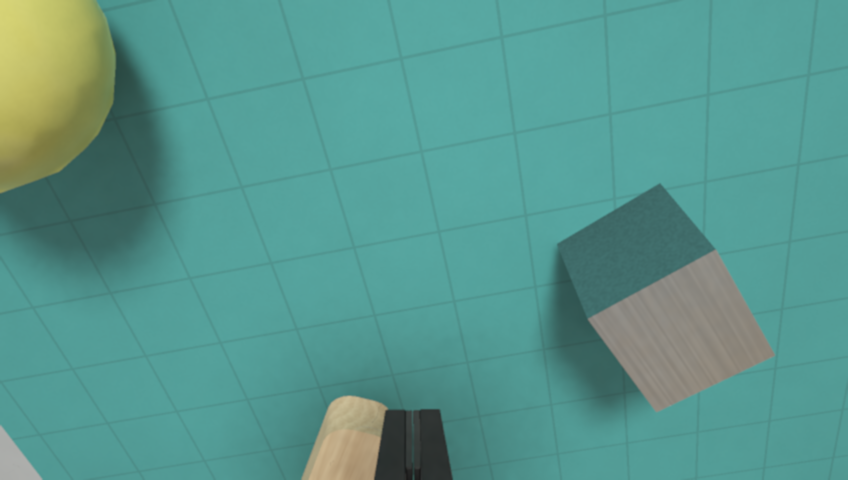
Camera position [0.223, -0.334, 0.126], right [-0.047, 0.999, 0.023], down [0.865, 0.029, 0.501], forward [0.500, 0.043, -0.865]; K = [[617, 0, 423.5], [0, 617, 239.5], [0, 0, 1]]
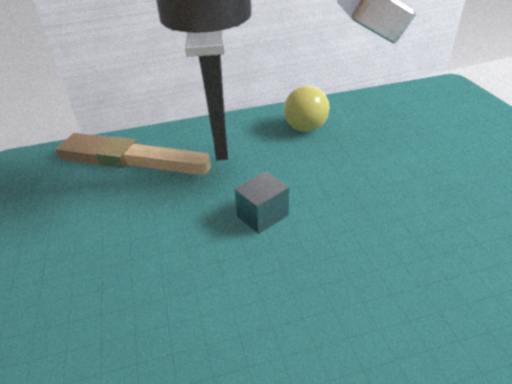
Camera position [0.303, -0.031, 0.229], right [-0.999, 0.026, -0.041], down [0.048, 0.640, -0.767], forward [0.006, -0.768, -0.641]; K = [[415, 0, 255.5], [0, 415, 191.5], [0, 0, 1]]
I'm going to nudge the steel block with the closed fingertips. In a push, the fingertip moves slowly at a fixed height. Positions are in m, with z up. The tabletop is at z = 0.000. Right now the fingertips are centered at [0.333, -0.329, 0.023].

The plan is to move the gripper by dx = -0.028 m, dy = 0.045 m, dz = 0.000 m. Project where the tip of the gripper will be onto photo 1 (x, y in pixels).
[627, 337]

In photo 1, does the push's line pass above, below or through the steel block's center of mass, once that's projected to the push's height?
Through it

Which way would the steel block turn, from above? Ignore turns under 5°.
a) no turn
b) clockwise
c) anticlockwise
a
